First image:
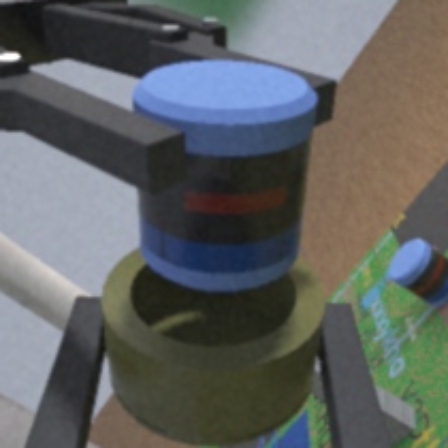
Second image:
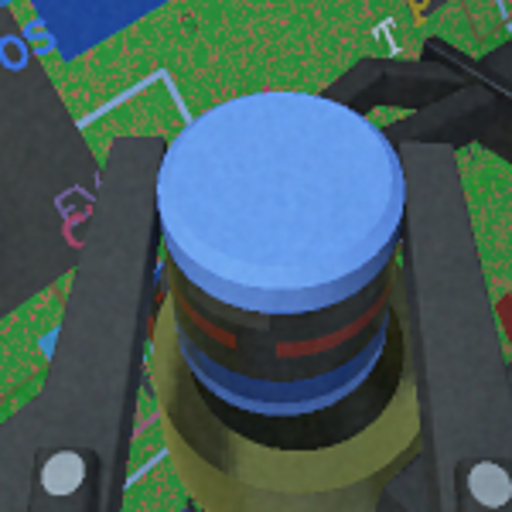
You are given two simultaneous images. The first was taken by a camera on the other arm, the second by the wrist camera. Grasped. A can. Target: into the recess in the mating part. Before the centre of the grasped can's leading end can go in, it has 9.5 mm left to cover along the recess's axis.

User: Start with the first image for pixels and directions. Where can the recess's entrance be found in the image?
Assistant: (213, 287)

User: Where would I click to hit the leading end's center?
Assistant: (219, 248)

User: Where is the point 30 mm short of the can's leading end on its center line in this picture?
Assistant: (223, 125)

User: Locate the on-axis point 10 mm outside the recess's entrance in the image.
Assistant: (214, 252)

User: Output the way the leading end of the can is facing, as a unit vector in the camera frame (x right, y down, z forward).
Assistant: [-0.02, 0.87, 0.49]

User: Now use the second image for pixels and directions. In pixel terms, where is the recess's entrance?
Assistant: (295, 340)

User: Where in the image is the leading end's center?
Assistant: (281, 316)

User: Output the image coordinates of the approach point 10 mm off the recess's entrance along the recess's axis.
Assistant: (296, 310)

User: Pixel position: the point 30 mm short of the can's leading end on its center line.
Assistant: (280, 209)

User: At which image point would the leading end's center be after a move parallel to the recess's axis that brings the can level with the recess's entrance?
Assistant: (280, 345)

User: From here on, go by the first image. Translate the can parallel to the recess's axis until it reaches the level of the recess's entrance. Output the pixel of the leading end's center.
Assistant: (218, 281)

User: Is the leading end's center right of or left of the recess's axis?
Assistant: Right

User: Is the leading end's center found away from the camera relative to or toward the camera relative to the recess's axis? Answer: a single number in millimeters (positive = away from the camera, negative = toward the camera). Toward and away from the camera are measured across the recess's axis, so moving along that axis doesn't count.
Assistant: 2.6

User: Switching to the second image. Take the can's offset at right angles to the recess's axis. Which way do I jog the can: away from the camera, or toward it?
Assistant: away

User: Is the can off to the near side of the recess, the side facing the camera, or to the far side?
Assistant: near
